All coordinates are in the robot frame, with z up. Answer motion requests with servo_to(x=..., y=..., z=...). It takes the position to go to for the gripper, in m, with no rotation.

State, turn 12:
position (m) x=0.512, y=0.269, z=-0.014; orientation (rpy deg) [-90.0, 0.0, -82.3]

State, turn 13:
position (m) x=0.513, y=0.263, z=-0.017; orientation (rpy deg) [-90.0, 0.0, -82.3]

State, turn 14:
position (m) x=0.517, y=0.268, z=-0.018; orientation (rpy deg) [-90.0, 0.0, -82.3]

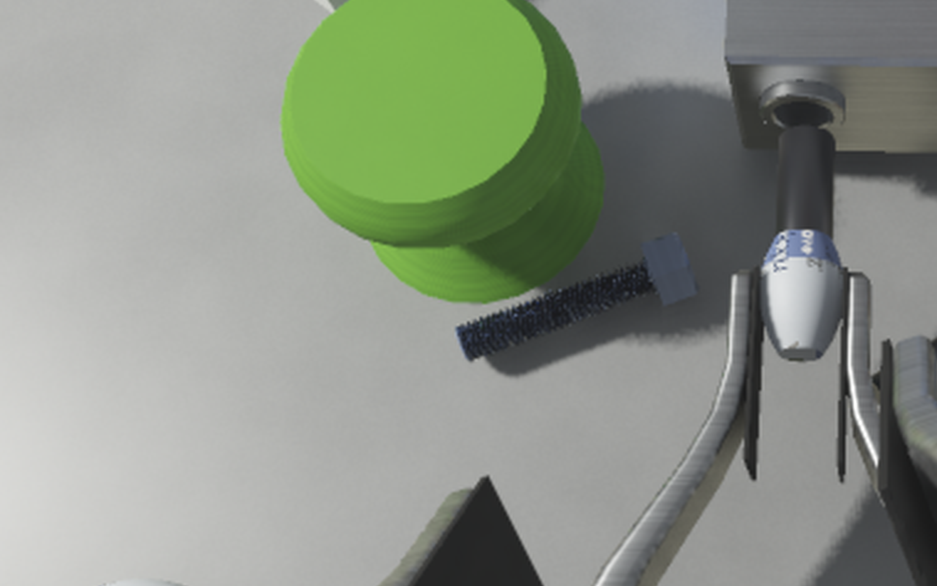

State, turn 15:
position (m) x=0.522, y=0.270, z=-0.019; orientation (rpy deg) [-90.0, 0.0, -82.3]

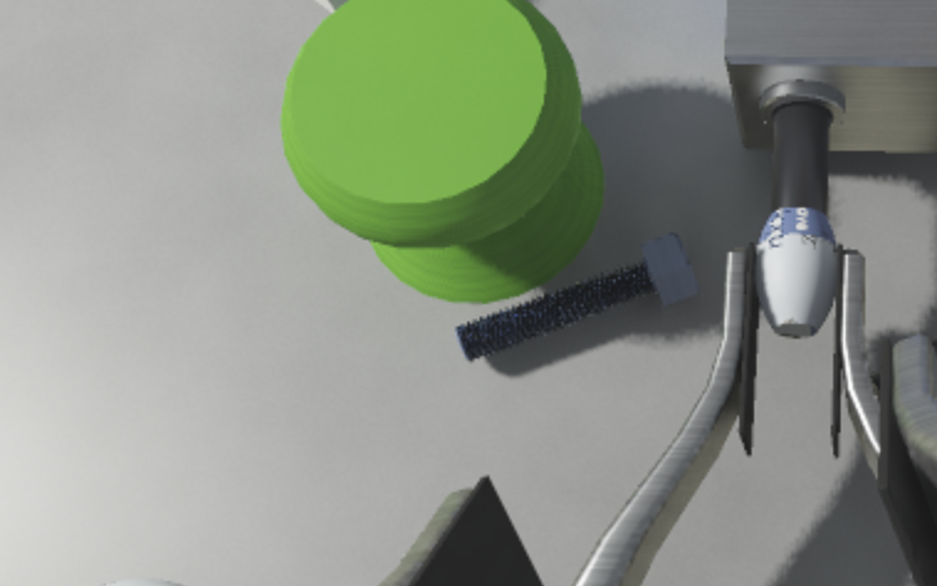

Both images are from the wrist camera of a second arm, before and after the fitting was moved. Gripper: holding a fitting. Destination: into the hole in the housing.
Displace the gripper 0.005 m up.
servo_to(x=0.522, y=0.270, z=-0.014)

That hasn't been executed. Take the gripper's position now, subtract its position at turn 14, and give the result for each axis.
x=0.005, y=0.002, z=-0.001

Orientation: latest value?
[-90.0, 0.0, -82.3]

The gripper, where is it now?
x=0.522, y=0.270, z=-0.019
